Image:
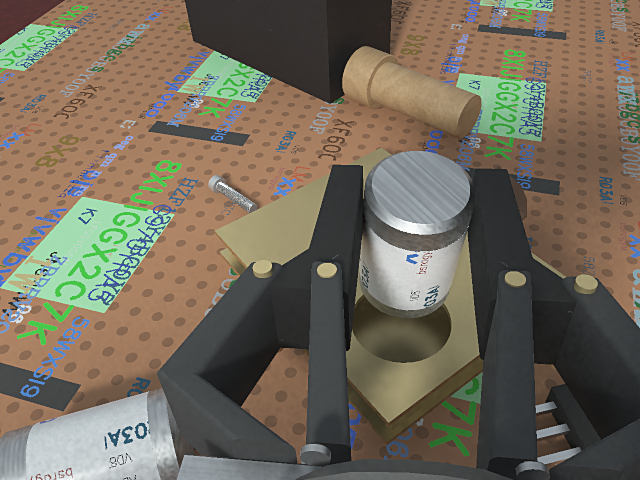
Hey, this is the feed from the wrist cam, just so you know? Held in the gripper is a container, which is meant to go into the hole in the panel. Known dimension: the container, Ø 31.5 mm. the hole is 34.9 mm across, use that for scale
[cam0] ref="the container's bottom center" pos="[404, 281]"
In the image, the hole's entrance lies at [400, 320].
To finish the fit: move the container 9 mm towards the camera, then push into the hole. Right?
Not yet. Swing the container's top 2.9° left and 8.2° away from the camera, pivoting on its bottom. Then make that move, and guide it straight in.
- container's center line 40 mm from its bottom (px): [416, 207]
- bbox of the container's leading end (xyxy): [364, 249, 443, 316]
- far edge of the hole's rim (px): [403, 282]
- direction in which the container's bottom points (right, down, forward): [0.01, 0.60, 0.80]
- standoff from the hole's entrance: 10 mm
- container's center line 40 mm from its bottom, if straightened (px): [411, 193]
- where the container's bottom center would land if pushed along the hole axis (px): [402, 300]
